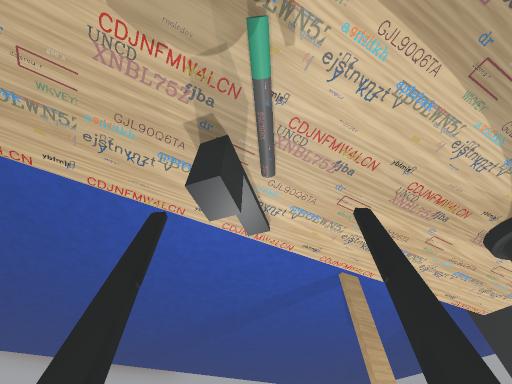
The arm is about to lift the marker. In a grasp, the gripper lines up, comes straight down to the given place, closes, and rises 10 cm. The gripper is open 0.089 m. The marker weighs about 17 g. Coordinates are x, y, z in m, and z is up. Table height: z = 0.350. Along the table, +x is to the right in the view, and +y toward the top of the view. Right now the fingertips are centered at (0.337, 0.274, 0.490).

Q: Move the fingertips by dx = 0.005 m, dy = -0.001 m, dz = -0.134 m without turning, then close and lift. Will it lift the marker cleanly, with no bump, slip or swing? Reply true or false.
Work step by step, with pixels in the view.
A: Open fingertips: (214, 110) and (311, 107)
Their height above the table: 0.007 m
Way in: clear.
The fingers overlap it by 0.010 m from their tips.
Width at the pads: 0.015 m
Once gripped, the pads press on it head-on.
Weight: about 17 g
Center of mass: (263, 111), 0.001 m horizontally from the middle of where it's gripped
The pads can hold that.
Answer: true
